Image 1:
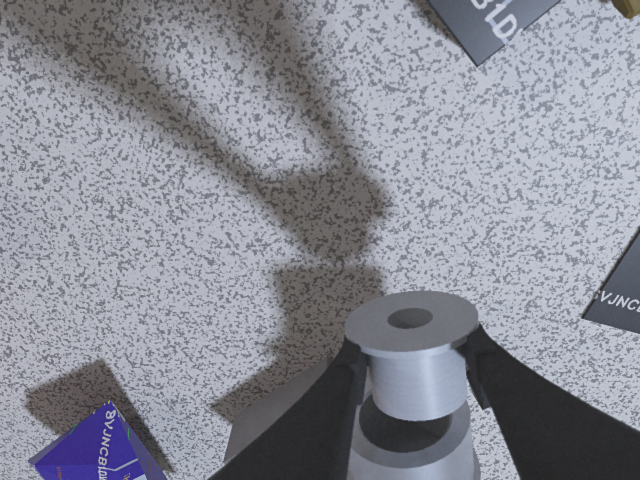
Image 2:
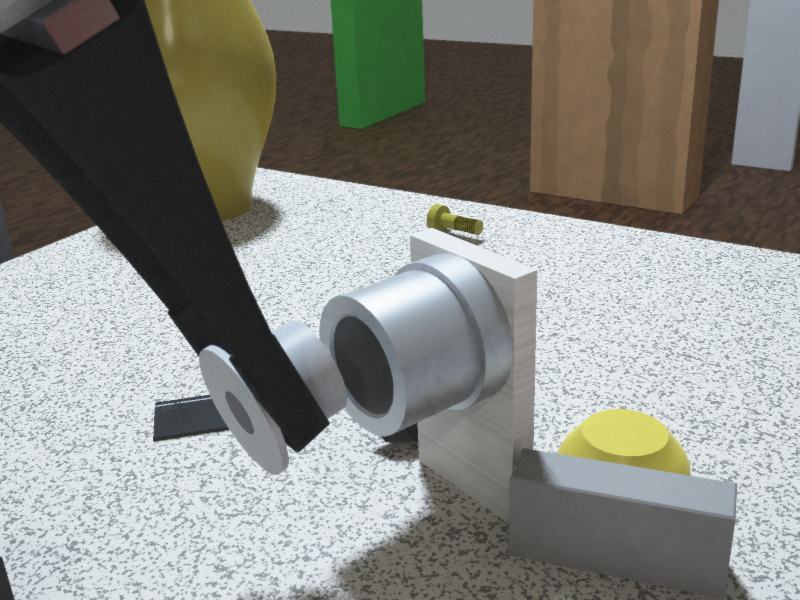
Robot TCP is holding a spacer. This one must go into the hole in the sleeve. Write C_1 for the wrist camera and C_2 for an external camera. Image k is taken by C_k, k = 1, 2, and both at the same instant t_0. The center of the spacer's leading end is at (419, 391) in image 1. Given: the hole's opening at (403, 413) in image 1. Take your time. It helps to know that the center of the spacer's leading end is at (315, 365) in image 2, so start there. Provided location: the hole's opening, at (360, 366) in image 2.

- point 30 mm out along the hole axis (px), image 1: (392, 337)
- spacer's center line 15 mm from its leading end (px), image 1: (413, 346)
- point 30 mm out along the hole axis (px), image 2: (262, 406)
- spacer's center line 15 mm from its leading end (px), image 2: (268, 394)
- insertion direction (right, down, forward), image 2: [0.79, -0.29, 0.54]
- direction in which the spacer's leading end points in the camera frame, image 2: [0.76, -0.47, 0.45]
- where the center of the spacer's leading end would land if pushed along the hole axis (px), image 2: (347, 352)
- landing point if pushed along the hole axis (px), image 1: (422, 416)
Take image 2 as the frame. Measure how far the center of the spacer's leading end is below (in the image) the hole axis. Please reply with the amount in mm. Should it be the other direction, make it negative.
-4.7
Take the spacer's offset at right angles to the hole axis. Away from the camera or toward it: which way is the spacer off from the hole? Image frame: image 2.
away
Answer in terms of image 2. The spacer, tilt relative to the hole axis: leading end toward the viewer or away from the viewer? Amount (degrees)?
6° toward
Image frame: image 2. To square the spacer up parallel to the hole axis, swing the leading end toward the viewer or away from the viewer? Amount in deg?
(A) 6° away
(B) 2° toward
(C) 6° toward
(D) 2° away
A
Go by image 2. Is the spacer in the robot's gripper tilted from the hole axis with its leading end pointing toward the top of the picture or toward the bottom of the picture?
up
